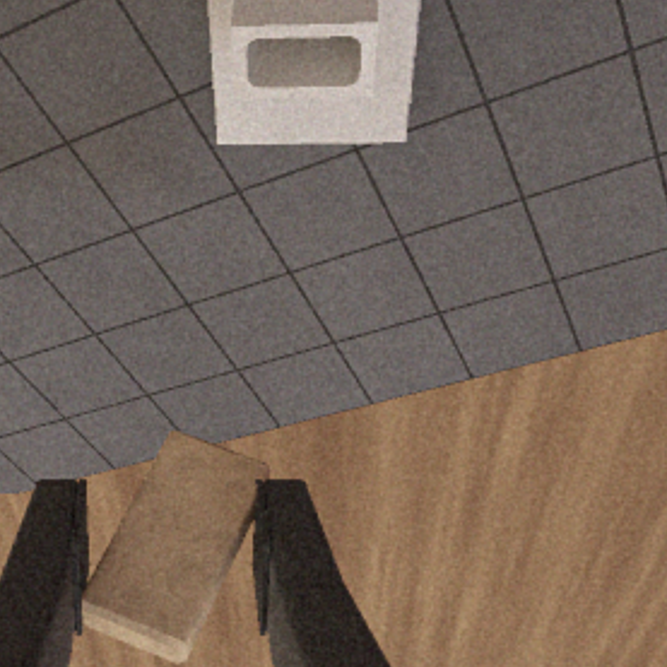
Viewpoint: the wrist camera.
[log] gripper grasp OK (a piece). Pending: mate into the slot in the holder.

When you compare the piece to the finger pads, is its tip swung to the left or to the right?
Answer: Right

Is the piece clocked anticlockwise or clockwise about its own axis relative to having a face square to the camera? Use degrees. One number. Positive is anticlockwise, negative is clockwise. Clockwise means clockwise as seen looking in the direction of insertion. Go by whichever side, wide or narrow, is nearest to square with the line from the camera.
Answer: 13

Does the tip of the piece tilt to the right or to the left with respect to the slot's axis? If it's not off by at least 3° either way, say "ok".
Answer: Right

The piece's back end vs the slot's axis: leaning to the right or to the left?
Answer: Left

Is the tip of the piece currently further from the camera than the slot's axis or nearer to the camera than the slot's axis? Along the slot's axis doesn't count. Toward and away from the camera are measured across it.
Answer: Further

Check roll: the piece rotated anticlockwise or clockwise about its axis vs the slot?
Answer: Clockwise
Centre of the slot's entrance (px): (303, 62)
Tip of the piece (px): (221, 455)
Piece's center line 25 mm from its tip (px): (140, 614)
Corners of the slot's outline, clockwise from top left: (245, 38), (362, 35), (359, 86), (247, 88)
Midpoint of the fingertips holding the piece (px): (170, 522)
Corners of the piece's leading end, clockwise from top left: (177, 430), (266, 463), (264, 481), (178, 449)
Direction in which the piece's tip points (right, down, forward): [0.41, -0.79, 0.45]
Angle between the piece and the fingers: 38°
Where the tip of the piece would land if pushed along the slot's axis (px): (242, 168)
